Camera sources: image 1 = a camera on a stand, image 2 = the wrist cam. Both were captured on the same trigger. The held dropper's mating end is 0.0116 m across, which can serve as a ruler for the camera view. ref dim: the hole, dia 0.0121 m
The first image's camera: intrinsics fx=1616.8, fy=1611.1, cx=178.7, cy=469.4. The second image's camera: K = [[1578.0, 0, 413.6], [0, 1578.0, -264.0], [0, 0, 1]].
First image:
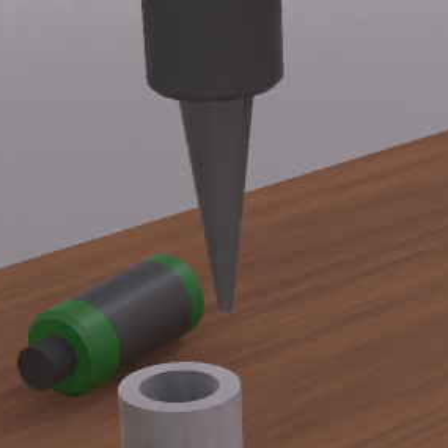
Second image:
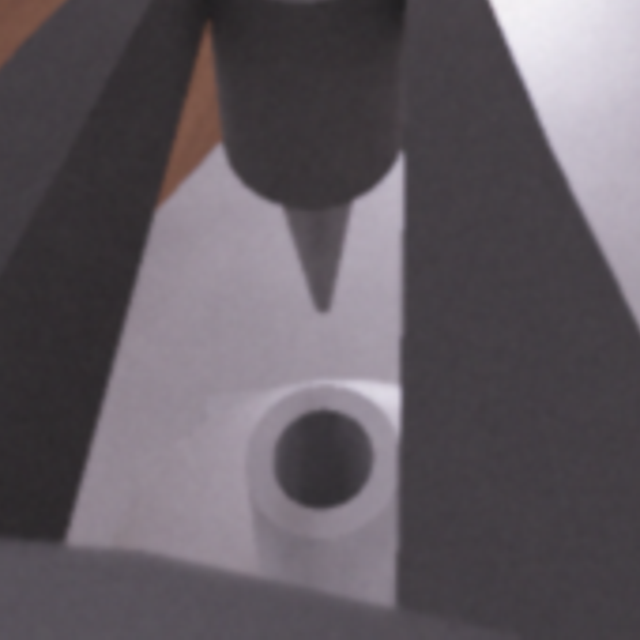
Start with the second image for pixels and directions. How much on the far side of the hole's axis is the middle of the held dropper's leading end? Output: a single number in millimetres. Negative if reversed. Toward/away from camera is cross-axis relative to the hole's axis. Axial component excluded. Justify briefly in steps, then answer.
The second image: tip at (322, 305), hole at (323, 458)
The first image: tip at (225, 309), hole at (179, 386)
Let g be the gap along the axis, d the offset away from the second image's camera, and s the offset to the right in the second image
s ≈ 1.1 mm
In the second image it looks 17.2 mm out along the axis: 0.45 g + 0.89 d - 0.01 s = 17.2
In the first image it looks 11.6 mm out along the axis: 0.91 g + 0.37 d - 0.17 s = 11.6
Solving: g = 6.4 mm, d = 16.1 mm
Answer: 16.1
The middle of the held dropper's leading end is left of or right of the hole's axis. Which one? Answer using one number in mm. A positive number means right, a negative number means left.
1.1
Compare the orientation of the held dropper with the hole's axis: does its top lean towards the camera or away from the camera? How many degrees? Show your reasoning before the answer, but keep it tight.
If it were straight, the held dropper would be seen about 32° from end-on
It's seen about 29° from end-on
Its top leans 32 - 29 = 3° towards the camera, so its tip points away from the camera
Answer: towards, 3°
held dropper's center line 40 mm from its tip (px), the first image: (213, 55)
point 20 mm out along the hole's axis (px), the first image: (172, 260)
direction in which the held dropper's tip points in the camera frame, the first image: [0.06, 0.87, 0.48]
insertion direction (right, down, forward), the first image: [0.05, 0.89, 0.45]
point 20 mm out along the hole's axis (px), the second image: (317, 369)
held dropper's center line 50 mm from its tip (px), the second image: (310, 54)
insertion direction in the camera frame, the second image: [0.00, 0.78, 0.63]
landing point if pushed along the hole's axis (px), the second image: (324, 333)
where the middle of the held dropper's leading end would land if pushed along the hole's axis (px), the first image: (227, 347)
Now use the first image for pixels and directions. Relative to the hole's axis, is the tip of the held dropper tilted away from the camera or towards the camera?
away
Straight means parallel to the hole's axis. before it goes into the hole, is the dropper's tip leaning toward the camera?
no
